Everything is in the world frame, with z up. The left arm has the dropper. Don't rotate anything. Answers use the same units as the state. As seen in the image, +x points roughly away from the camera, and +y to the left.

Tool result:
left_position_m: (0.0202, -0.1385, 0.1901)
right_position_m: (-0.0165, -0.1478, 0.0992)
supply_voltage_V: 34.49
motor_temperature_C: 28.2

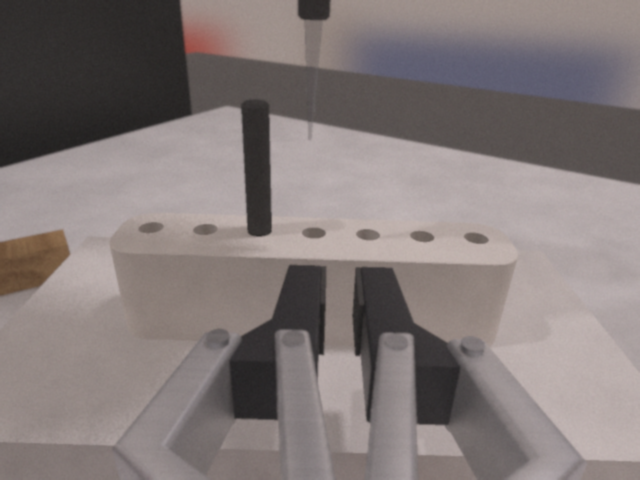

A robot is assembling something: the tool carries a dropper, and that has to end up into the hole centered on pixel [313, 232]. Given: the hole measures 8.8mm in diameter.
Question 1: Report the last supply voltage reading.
34.49 V
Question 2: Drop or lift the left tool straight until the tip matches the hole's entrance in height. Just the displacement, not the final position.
(0.0000, 0.0000, -0.0366)
